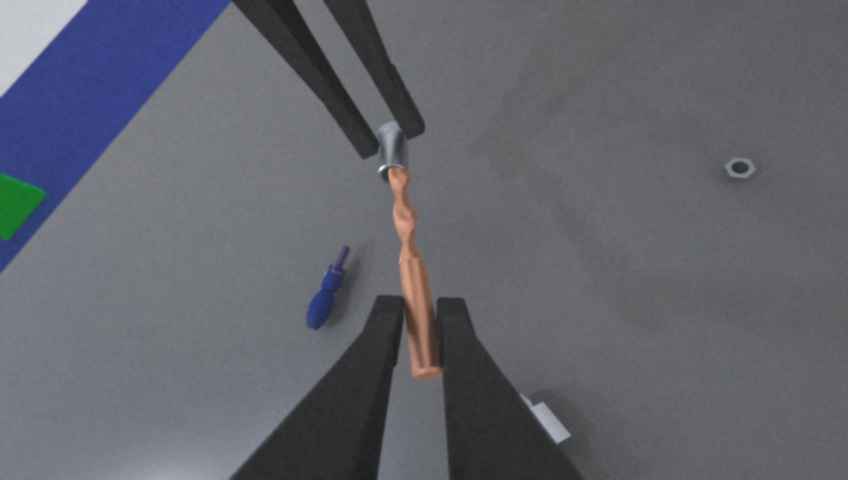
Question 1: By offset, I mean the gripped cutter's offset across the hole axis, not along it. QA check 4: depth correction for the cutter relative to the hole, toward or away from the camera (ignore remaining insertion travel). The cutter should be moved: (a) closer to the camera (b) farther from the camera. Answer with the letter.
b
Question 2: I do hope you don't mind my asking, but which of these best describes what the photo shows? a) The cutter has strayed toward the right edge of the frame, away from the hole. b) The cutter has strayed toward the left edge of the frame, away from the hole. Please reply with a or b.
a
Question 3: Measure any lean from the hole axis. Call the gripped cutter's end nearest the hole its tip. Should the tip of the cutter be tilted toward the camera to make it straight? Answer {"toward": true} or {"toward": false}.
{"toward": true}
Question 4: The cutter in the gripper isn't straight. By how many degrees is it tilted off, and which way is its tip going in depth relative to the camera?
3°, tip away from the camera
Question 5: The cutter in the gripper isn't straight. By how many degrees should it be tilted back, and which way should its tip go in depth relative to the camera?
3°, tip toward the camera
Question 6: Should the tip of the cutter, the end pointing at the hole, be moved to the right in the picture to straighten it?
Yes
